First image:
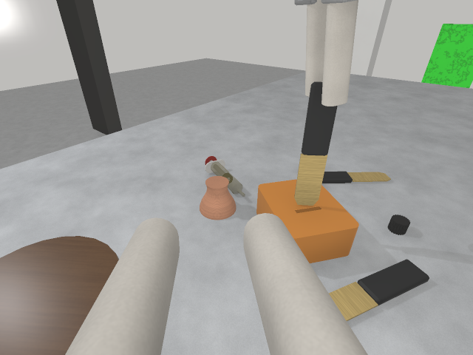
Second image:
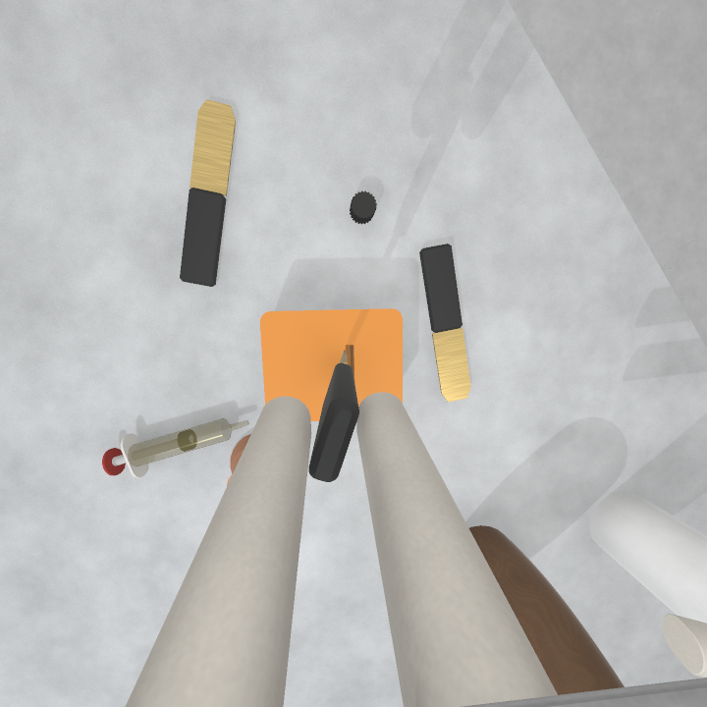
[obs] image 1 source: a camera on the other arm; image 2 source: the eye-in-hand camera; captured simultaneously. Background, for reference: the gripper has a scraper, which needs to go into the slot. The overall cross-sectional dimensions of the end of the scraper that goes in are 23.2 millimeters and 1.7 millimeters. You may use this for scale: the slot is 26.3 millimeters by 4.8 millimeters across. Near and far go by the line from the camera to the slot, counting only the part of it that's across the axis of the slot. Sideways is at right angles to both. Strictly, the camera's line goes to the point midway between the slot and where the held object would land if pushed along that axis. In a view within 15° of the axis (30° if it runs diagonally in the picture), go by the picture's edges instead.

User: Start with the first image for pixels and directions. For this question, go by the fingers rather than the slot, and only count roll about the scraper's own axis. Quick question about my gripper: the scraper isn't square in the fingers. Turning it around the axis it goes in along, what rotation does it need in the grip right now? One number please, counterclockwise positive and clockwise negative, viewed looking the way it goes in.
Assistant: 19.4°
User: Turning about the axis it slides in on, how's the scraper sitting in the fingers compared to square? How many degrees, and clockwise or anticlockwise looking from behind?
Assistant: 19.4 degrees clockwise
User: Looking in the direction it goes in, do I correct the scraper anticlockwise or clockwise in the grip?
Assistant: anticlockwise
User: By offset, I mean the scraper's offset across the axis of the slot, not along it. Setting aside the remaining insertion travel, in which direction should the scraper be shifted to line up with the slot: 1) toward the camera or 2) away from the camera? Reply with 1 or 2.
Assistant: 1
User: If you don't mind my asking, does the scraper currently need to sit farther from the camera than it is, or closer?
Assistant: closer
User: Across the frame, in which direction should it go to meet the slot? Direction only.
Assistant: right
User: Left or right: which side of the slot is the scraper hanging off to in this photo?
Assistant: left
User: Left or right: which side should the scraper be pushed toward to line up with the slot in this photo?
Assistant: right
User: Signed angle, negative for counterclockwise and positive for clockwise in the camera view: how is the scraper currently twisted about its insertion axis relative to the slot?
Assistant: 19.3°
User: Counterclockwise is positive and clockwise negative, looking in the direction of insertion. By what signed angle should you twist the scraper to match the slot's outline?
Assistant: +19.3°
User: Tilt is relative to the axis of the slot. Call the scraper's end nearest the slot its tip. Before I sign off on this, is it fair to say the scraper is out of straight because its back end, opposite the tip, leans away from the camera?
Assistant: Yes
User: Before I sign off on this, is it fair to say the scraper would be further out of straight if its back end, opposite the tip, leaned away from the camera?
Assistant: Yes
